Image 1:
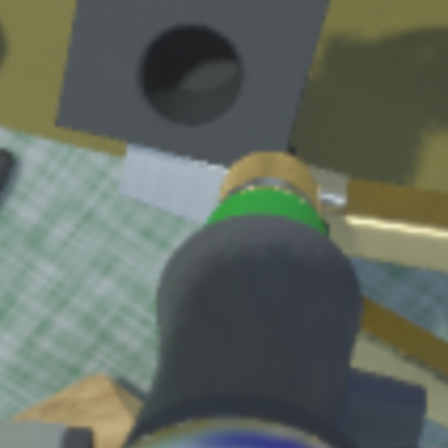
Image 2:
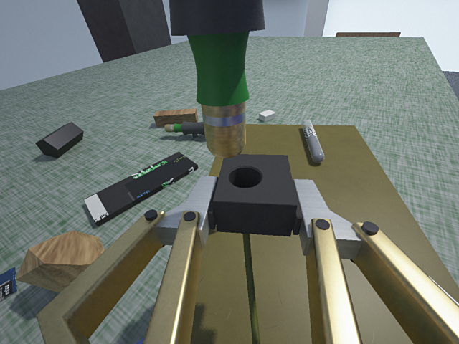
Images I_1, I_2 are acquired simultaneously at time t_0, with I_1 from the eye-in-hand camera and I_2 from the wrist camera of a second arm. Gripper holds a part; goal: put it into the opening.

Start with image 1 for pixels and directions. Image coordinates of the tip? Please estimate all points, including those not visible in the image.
(269, 191)
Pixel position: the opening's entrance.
(190, 78)
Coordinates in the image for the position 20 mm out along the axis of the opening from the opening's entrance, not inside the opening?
(180, 127)
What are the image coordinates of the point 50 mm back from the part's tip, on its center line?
(249, 397)
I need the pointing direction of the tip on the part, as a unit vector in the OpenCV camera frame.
[0.15, -0.52, 0.84]
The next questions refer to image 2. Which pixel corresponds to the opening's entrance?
(244, 176)
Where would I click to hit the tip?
(226, 149)
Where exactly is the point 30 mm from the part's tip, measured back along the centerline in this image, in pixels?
(218, 42)
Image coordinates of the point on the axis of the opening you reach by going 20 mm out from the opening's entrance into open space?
(244, 135)
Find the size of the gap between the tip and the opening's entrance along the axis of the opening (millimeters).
21.7 mm
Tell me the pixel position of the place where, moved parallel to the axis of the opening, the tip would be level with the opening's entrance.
(229, 196)
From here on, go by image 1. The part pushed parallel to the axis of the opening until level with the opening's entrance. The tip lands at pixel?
(271, 133)
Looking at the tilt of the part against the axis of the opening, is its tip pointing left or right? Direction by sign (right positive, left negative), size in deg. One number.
1
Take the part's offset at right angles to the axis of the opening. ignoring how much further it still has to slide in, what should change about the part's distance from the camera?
make it closer
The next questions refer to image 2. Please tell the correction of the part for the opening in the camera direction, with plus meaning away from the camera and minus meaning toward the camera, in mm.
+12.5 mm
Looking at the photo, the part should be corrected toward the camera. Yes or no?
No
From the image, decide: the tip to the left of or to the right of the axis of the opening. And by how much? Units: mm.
Left, 6.6 mm
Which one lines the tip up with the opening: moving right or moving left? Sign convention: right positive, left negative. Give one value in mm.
6.6
